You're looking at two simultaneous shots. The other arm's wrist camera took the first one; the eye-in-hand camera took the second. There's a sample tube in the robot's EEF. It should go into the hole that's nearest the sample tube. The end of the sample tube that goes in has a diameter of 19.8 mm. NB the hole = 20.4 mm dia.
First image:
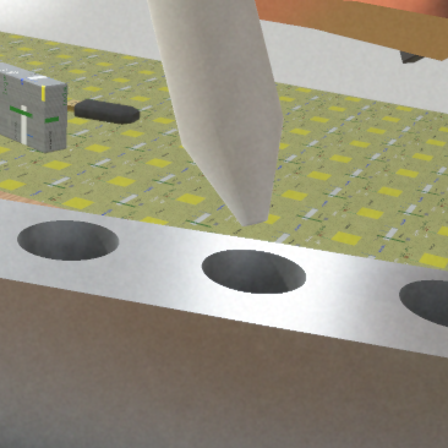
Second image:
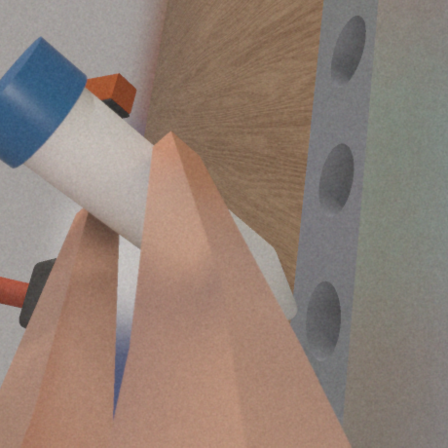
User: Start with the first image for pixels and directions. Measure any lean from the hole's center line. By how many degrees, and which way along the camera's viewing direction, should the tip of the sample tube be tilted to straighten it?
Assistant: 26° away from the camera
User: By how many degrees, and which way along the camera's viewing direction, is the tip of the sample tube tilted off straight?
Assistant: 26° toward the camera
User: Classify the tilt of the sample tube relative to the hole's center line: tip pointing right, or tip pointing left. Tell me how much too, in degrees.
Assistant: 21° right
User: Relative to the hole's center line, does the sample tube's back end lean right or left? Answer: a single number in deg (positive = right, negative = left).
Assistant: -21
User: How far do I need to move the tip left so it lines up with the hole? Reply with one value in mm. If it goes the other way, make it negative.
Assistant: -1.0
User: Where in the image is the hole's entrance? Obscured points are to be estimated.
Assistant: (254, 270)
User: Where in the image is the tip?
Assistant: (254, 223)
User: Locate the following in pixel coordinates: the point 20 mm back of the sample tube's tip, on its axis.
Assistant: (229, 120)
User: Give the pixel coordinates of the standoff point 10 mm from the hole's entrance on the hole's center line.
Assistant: (260, 222)
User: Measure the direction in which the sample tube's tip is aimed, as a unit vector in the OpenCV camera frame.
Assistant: [0.24, 0.97, -0.02]
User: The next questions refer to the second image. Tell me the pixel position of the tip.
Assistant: (289, 311)
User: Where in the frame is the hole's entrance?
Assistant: (322, 320)
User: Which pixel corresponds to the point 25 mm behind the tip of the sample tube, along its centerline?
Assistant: (225, 261)
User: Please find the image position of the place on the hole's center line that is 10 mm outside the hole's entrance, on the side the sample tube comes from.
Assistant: (285, 315)
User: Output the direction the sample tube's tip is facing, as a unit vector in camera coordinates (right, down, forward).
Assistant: [0.71, 0.58, 0.40]
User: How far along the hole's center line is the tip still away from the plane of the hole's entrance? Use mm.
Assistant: 9.4 mm
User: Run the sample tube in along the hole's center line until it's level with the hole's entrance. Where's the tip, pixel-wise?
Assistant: (323, 316)
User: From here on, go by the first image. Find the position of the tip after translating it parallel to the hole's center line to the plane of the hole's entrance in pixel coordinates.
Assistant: (249, 268)
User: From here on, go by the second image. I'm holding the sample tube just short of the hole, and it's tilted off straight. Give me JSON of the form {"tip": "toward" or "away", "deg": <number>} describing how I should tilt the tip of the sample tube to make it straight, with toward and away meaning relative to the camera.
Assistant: {"tip": "toward", "deg": 25}
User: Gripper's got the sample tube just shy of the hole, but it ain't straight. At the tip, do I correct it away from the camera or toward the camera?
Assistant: Toward
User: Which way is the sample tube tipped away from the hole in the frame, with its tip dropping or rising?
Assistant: dropping
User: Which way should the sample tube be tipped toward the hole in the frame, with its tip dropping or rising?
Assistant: rising
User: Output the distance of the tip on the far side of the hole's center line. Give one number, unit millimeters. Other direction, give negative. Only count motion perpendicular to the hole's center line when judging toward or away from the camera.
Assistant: -0.7
